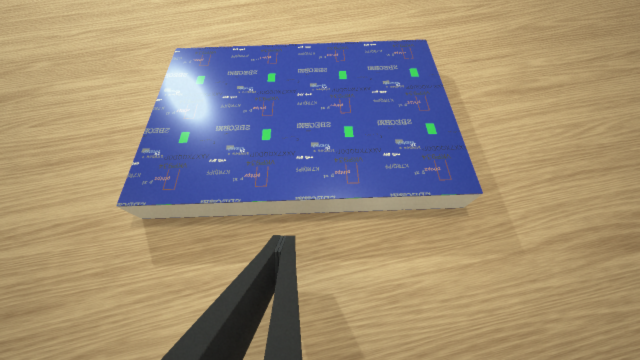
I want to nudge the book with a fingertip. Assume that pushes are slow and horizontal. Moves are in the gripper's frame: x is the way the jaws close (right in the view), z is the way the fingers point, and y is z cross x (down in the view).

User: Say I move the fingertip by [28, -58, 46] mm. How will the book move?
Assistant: It slides, and turns counterclockwise by about 15° (seen from above).

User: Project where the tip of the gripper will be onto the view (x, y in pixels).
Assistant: [331, 145]

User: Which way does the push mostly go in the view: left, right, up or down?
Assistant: up

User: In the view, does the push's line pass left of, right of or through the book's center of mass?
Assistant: Right of it

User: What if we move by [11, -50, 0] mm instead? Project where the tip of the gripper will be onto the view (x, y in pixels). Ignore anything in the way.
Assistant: [302, 166]
